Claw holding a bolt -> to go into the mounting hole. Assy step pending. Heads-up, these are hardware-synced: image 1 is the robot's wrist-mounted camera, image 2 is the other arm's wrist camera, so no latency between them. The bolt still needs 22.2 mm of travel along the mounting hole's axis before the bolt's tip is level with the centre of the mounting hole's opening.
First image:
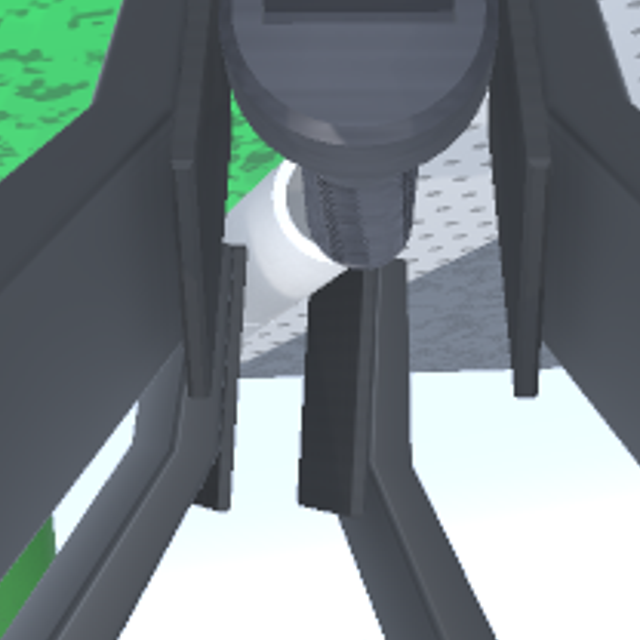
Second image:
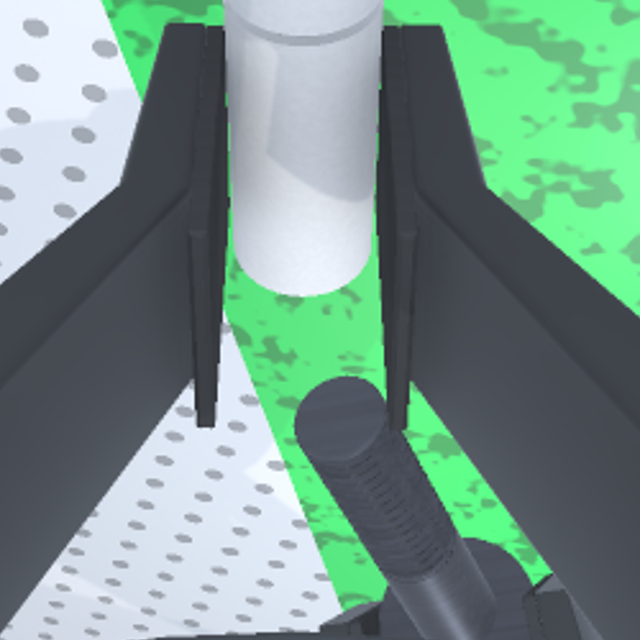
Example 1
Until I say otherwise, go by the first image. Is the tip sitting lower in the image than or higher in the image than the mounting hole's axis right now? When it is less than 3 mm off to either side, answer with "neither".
Lower

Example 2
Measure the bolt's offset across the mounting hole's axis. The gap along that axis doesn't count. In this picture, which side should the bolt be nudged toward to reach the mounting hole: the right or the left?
It should be nudged toward the right.

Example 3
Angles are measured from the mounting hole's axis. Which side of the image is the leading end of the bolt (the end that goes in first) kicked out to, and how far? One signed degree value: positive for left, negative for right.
-20°

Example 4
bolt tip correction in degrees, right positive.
-20
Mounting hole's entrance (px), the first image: [333, 200]
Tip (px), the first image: [360, 218]
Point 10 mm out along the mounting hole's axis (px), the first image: [360, 178]
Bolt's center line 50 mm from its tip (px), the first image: [358, 60]
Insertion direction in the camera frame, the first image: [-0.29, 0.38, 0.88]
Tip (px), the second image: [338, 415]
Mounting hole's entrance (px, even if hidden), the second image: [302, 241]
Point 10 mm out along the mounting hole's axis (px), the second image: [302, 295]
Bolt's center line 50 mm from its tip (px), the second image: [451, 604]
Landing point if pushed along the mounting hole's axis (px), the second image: [341, 300]
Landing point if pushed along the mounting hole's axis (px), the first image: [299, 264]
